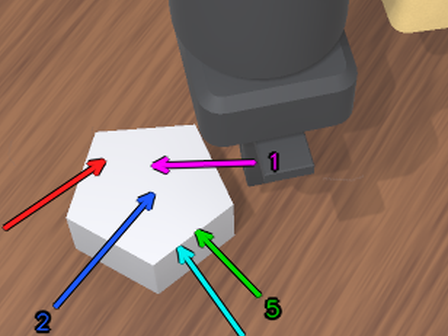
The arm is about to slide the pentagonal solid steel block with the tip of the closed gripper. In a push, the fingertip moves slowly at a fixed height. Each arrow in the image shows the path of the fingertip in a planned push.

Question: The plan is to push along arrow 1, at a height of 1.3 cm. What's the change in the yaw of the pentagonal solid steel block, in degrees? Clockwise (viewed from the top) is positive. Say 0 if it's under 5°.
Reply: -26
